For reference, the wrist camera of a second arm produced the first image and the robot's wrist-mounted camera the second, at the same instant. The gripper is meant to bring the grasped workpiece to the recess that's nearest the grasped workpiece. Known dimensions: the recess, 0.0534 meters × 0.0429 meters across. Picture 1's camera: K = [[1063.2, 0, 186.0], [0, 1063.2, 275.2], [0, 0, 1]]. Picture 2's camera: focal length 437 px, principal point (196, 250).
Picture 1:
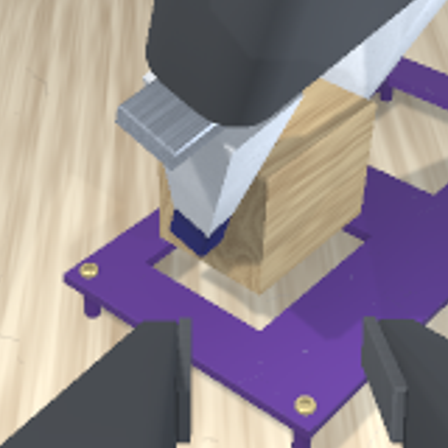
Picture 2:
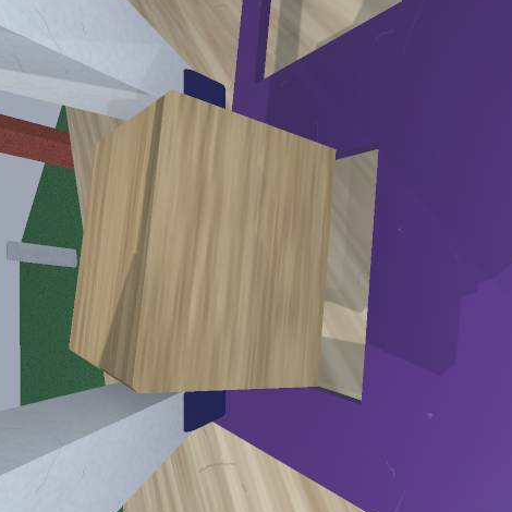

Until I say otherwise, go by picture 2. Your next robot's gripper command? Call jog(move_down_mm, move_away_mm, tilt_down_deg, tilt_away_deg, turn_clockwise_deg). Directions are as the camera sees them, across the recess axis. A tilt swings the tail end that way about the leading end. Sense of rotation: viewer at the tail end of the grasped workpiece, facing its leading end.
jog(-0.1, 0.2, 0, 1, 0)
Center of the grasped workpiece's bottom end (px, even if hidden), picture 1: (261, 226)
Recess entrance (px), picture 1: (259, 248)
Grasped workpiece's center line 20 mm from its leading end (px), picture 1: (265, 171)
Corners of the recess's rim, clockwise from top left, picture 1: (144, 262), (259, 179), (371, 235), (259, 331)
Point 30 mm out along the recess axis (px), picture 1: (264, 166)
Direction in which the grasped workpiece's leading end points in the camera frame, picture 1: [-0.01, 0.74, 0.68]
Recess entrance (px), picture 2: (295, 268)
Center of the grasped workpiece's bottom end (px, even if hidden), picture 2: (268, 264)
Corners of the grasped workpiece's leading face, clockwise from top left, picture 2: (233, 181), (335, 154), (317, 381), (217, 350)
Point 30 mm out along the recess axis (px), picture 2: (189, 252)
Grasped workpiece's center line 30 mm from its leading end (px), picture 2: (153, 247)
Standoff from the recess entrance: 8.7 mm
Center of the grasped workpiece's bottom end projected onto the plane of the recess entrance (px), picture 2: (296, 269)
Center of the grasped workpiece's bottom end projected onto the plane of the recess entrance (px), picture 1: (260, 249)
